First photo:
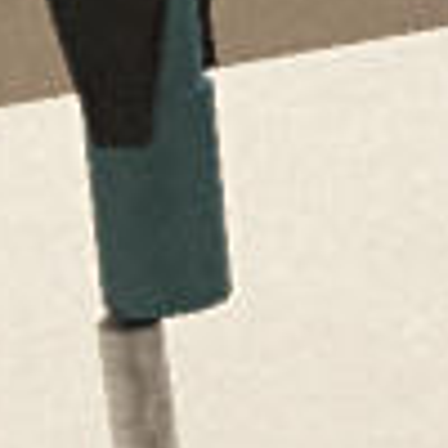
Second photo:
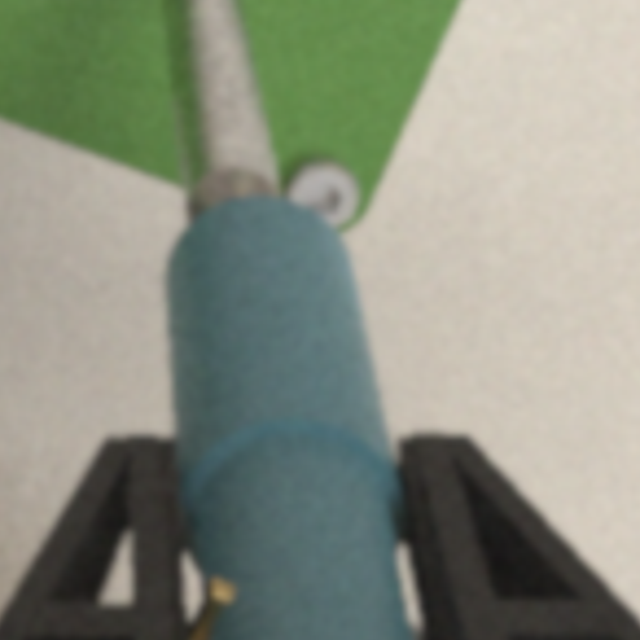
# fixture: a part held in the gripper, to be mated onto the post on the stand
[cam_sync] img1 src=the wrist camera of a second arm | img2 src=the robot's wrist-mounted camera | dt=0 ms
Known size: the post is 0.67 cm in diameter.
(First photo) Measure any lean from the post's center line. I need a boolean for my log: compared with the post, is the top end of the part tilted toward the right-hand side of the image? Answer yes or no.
yes
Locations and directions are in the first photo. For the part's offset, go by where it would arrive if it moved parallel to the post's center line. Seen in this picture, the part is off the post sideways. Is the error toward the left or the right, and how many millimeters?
Toward the right, 4 mm
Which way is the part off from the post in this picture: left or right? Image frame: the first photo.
right
